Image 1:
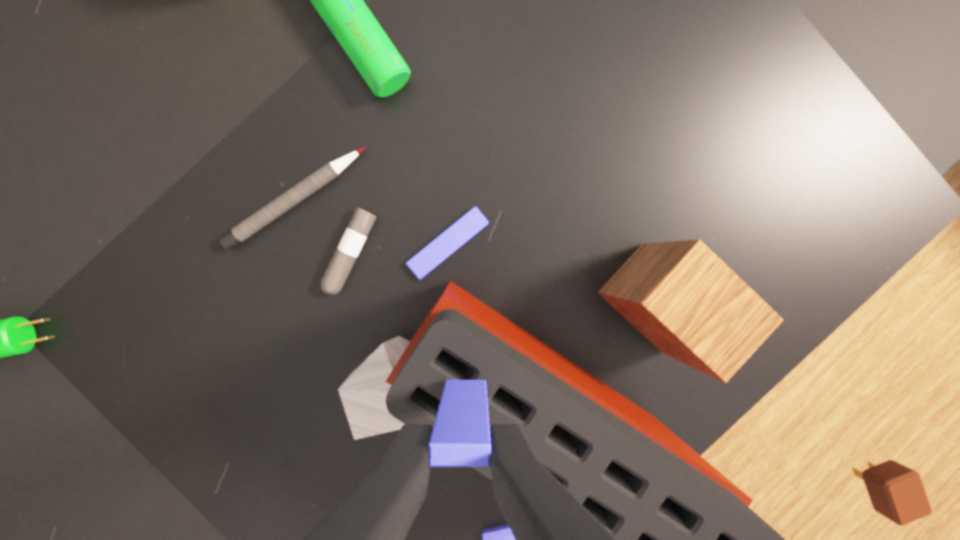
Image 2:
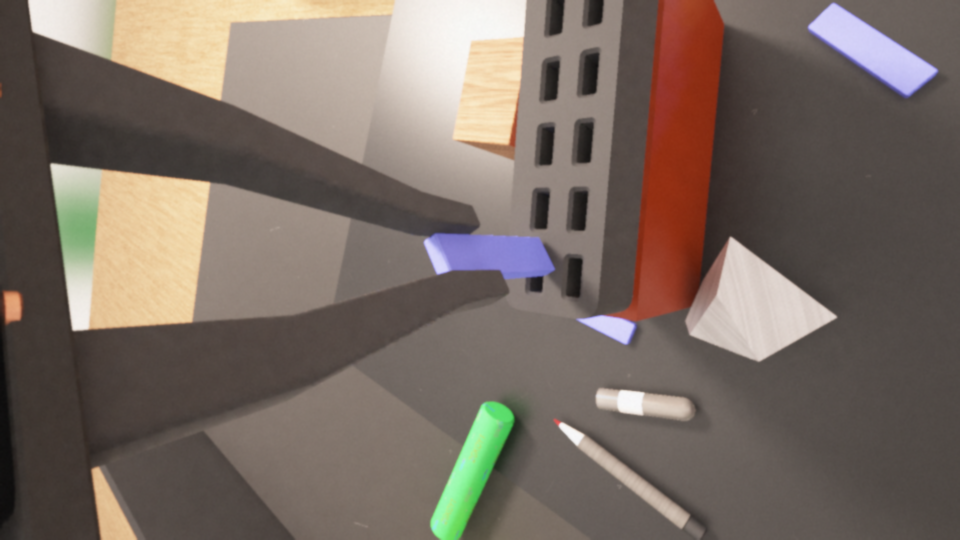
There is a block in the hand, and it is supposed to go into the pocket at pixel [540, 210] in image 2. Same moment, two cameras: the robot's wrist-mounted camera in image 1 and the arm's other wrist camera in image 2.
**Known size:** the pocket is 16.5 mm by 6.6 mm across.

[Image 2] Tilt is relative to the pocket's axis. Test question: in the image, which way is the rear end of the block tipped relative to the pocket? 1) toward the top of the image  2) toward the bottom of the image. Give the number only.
2

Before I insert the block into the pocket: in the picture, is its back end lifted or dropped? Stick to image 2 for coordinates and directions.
Dropped

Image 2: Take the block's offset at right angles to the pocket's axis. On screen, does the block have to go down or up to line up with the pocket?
Up

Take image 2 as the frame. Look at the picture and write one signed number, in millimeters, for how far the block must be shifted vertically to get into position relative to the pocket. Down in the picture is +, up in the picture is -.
-19.7 mm

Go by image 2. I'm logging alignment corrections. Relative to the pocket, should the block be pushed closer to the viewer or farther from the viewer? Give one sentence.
It should be pushed farther from the viewer.

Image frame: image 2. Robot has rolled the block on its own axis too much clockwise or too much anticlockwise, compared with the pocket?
anticlockwise

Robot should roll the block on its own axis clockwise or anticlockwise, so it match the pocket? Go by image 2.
clockwise

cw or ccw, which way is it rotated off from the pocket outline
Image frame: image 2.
ccw
